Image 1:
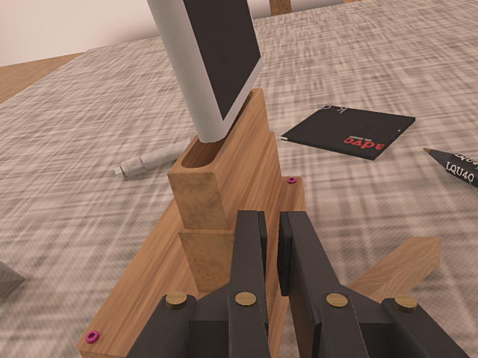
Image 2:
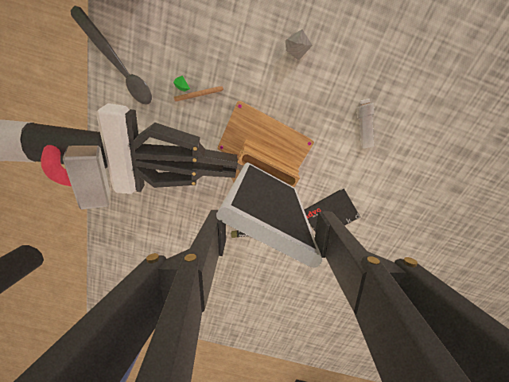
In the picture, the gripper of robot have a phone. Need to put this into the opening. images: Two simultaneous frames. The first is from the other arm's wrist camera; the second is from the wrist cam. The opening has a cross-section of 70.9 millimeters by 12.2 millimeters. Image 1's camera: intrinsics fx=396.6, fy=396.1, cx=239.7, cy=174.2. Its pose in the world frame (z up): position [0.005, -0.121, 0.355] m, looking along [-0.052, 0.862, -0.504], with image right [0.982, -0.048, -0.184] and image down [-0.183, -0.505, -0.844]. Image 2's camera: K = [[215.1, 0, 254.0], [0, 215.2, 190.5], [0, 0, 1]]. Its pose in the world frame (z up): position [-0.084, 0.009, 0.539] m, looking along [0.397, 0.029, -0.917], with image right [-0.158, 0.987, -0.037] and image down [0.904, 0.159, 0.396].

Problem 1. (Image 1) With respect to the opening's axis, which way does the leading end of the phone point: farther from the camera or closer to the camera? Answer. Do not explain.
farther
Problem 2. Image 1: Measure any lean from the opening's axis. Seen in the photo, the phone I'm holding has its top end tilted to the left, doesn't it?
Yes
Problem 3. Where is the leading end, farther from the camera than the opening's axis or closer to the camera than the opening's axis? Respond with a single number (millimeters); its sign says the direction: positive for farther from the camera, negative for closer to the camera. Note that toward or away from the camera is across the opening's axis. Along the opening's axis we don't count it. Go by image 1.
2.0
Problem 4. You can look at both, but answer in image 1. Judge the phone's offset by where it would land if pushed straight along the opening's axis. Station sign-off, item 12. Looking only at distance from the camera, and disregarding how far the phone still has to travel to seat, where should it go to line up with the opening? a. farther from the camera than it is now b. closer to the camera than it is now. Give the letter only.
b
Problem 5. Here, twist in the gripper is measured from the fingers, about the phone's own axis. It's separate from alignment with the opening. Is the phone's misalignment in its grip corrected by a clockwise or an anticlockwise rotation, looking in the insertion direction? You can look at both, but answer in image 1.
Anticlockwise
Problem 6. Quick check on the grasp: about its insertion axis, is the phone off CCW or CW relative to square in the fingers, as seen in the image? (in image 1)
CW
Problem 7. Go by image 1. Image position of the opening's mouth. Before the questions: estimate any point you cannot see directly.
(222, 122)
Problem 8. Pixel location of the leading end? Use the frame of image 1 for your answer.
(236, 97)
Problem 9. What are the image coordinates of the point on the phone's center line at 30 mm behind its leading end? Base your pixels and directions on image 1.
(213, 22)
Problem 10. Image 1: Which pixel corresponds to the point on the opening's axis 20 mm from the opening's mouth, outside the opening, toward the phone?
(211, 75)
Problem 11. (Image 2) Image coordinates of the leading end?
(270, 179)
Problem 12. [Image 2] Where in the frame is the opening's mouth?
(269, 170)
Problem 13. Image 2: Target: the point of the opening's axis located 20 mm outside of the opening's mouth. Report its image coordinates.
(269, 176)
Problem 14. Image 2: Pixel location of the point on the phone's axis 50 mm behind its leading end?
(270, 192)
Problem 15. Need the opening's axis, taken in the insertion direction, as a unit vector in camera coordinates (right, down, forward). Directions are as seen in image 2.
[0.04, -0.40, 0.92]
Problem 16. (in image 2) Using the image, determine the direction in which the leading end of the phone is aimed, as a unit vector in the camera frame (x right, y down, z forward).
[0.07, -0.31, 0.95]
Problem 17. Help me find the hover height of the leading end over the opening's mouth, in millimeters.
8.6 mm
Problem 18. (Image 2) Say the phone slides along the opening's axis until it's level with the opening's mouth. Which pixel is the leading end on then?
(269, 176)
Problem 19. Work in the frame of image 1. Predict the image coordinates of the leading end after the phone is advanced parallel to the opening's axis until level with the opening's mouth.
(240, 117)
